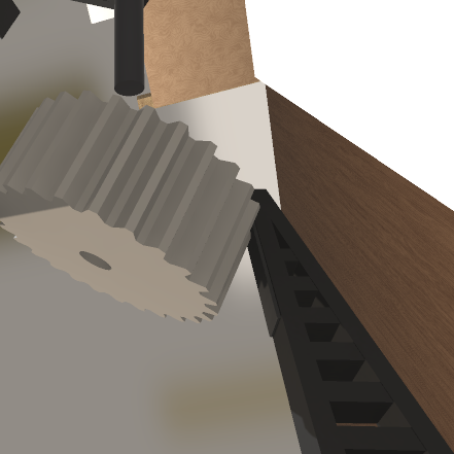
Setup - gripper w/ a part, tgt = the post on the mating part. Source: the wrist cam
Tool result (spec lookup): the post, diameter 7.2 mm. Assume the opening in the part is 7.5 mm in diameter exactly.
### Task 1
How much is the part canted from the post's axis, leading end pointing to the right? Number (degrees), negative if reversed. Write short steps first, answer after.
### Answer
Leading end at [140, 175]
20 mm back along its center line: [99, 253]
If it were straight, that would be at [141, 265]
The difference has a component of 41.6 px to the left
At about 4.79 px/mm, that's 41.6 / 4.79 = 8.7 mm
Its rear end leans asin(8.7 / 20) = 26° that way, so its leading end points to the right
Final answer: +26
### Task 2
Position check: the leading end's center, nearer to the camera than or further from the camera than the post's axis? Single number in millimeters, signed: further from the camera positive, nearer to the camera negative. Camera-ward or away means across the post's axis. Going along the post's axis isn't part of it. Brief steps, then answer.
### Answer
Leading end at [140, 175], post at [129, 88]
Gap along the axis ≈ 23.3 mm
Pushed straight on, it lands at [139, 81]
Its miss has a component of 6.7 px nearer to the camera
Scale that way ≈ 2.26 px/mm
Offset = 6.7 / 2.26 = 3.0 mm
Final answer: -3.0
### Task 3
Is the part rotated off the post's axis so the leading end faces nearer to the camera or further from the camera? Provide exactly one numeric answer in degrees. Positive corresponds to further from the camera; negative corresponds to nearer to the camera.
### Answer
+7
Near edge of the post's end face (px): [129, 80]
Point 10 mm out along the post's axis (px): [129, 127]
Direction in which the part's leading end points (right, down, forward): [0.46, -0.84, 0.30]
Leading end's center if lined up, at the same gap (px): [129, 180]
